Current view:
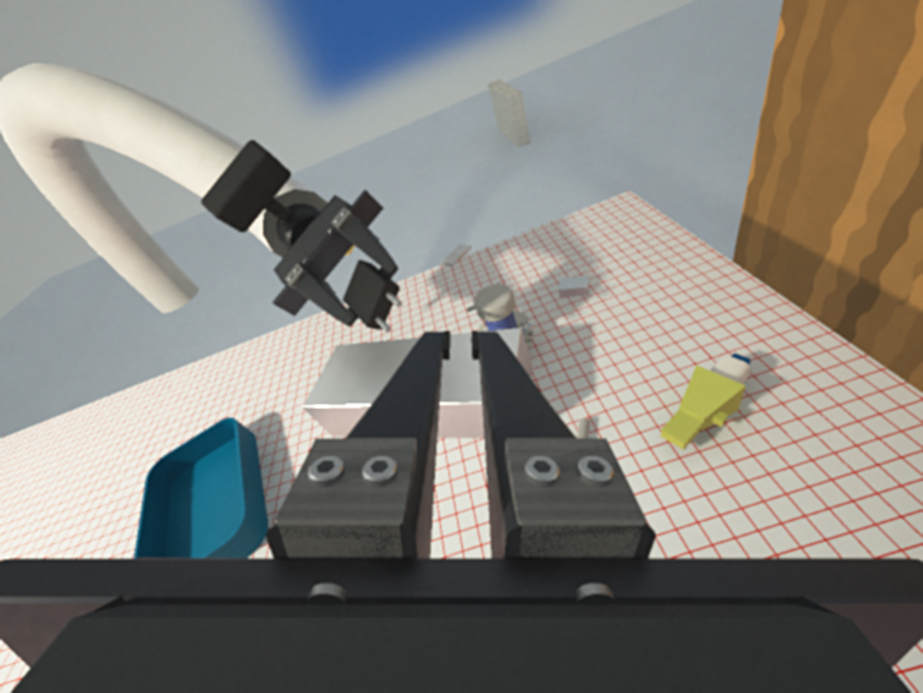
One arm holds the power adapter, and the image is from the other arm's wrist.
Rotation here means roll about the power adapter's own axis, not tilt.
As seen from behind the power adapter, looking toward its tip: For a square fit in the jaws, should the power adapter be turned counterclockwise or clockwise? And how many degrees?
19° counterclockwise
